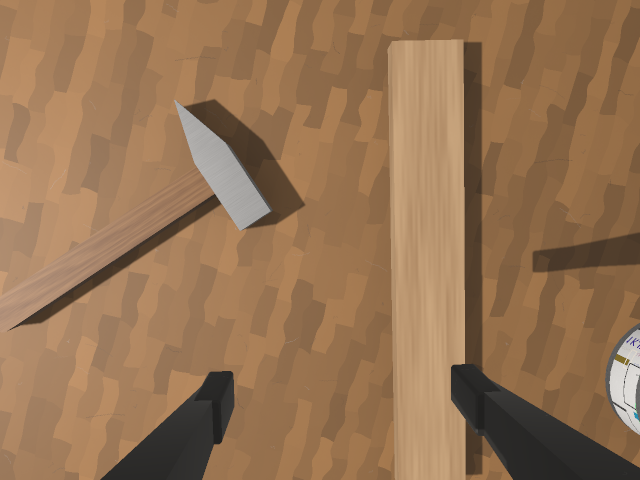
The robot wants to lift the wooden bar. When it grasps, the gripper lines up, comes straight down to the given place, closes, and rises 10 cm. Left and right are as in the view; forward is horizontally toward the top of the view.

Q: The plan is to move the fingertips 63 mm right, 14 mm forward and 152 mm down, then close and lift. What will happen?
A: It's held firmly, and lifts cleanly.

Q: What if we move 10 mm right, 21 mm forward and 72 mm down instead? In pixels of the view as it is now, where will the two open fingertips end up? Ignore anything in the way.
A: (278, 284) and (426, 281)
